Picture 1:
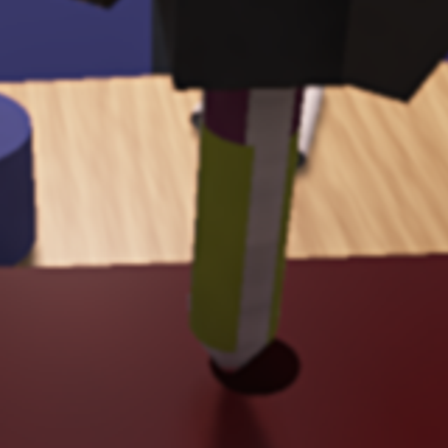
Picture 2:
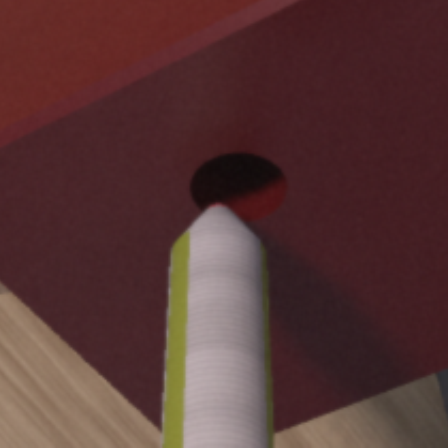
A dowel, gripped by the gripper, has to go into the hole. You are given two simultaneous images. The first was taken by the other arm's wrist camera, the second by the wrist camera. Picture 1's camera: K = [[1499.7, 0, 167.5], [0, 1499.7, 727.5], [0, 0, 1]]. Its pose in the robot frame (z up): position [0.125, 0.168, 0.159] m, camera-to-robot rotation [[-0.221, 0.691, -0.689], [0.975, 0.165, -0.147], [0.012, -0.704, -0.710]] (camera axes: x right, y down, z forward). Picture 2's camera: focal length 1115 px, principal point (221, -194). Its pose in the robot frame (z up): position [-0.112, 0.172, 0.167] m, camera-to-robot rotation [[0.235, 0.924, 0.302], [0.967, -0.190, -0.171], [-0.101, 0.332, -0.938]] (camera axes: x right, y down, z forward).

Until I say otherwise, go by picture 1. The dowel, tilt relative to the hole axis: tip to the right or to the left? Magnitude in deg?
0°
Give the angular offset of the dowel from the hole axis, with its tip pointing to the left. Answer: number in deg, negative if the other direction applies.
0
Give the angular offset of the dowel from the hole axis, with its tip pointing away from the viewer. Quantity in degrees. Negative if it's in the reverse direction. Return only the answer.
0
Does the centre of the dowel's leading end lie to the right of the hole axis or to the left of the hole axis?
left
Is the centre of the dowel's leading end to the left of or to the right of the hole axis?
left
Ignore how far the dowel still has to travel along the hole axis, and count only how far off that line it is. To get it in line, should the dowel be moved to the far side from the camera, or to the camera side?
To the far side from the camera, 2 mm.
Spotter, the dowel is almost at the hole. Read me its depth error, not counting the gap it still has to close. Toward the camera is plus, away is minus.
+2 mm
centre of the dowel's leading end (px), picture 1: (229, 363)
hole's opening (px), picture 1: (254, 364)
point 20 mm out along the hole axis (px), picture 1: (269, 225)
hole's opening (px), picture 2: (238, 188)
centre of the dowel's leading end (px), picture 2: (218, 212)
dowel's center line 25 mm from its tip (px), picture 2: (217, 422)
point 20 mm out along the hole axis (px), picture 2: (240, 346)
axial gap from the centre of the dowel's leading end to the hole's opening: 1 mm
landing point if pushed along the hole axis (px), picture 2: (218, 204)
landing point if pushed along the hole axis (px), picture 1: (228, 370)
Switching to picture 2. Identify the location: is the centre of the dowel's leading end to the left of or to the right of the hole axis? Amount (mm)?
left, 2 mm
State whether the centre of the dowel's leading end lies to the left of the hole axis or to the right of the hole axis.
left
